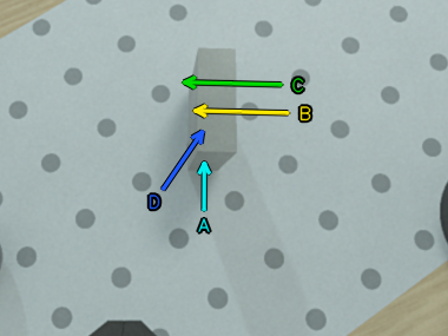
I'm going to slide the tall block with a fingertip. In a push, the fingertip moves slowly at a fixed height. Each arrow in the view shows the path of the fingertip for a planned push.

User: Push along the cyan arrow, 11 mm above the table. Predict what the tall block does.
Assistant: It slides along with almost no turn.
